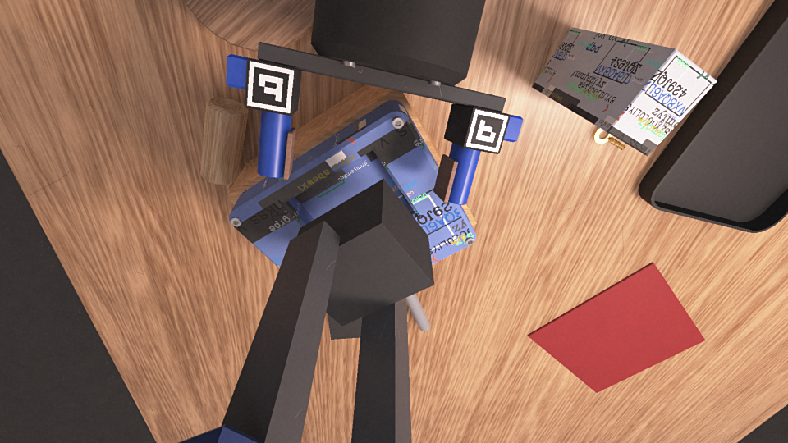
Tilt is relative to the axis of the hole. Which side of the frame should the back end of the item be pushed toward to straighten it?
Right
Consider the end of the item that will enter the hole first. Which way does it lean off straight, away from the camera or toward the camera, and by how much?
Toward the camera, 3°
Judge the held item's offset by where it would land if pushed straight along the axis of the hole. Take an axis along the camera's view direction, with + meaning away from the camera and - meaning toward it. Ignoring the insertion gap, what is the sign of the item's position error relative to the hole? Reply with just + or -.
-
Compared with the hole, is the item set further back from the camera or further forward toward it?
Further forward
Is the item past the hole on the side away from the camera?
No
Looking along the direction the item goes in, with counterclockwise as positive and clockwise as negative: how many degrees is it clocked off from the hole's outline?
3°
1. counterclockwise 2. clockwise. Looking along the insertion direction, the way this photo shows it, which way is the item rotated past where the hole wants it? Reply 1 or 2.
1
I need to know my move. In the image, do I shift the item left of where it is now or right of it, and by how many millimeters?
Left of it, 6 mm
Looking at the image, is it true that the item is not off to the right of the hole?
No
